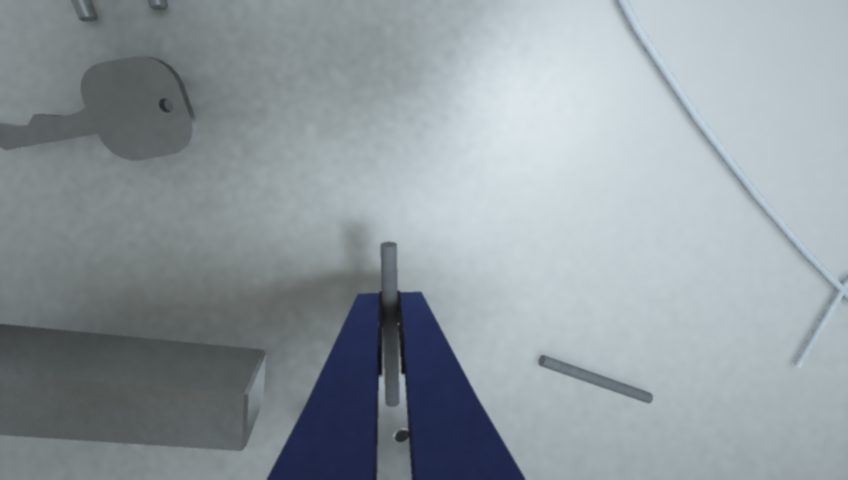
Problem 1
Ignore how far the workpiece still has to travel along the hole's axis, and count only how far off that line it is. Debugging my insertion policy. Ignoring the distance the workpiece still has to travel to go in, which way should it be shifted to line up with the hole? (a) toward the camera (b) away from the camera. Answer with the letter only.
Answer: a

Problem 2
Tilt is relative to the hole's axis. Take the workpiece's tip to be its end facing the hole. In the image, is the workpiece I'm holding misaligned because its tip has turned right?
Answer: No

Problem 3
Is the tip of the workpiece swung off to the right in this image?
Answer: No.
